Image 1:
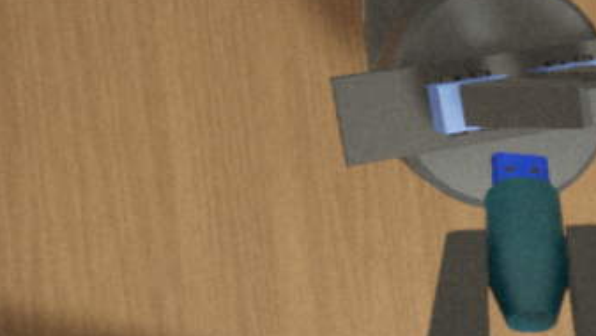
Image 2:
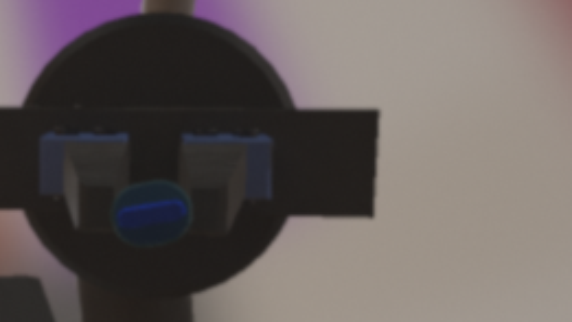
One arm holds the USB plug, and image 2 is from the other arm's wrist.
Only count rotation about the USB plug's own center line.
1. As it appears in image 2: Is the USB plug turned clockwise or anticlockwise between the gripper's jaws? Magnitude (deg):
anticlockwise, 11°

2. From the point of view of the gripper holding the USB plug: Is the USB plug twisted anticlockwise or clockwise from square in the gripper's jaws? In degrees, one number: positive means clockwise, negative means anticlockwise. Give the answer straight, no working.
11
